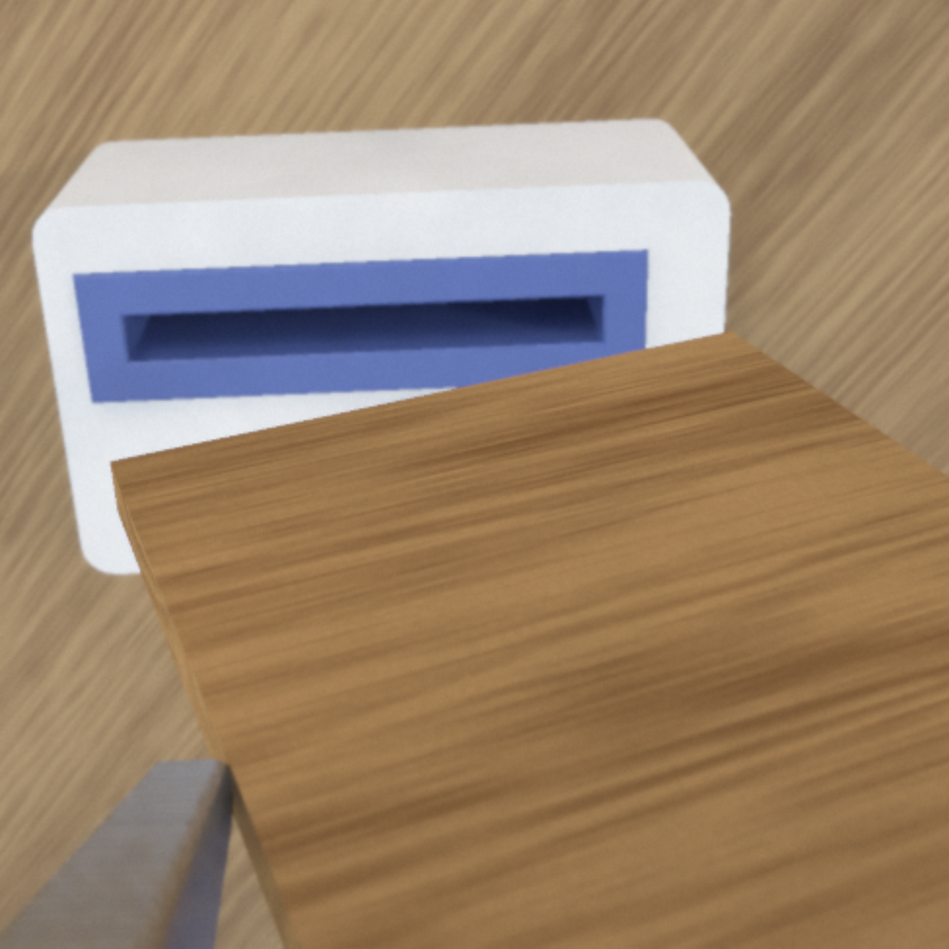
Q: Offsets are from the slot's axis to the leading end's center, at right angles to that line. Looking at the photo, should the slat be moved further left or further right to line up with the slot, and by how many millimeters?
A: Further left, 10 mm
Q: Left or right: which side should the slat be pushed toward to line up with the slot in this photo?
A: left
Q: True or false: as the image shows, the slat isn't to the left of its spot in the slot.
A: True
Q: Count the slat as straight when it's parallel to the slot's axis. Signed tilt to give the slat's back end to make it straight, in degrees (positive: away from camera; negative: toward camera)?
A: -2°
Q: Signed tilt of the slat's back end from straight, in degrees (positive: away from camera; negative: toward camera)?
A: +2°
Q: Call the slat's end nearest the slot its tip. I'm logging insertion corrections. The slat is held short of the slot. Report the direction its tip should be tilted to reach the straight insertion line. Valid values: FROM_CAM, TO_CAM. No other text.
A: FROM_CAM
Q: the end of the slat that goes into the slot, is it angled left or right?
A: left
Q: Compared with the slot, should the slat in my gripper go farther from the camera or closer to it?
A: It should go farther from the camera.
